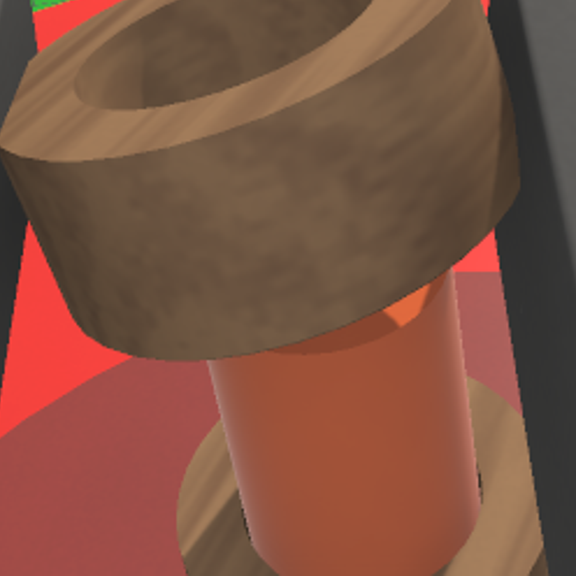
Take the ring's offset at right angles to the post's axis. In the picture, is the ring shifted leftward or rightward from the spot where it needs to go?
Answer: It's shifted leftward.

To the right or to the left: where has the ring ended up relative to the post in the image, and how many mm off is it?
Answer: To the left, 1.3 mm

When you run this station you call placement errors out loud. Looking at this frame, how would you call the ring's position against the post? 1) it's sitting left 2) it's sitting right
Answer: 1

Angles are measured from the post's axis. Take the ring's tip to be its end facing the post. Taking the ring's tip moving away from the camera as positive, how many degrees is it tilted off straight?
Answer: -12°

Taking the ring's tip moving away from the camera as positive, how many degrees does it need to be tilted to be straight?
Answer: 12°

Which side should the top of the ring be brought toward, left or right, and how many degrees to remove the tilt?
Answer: Right, 9°

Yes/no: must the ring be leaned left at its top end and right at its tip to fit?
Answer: no

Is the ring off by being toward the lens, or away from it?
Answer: Toward the lens, 9.8 mm.

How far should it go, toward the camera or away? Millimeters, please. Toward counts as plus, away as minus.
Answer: -9.8 mm

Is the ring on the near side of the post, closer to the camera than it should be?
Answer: Yes
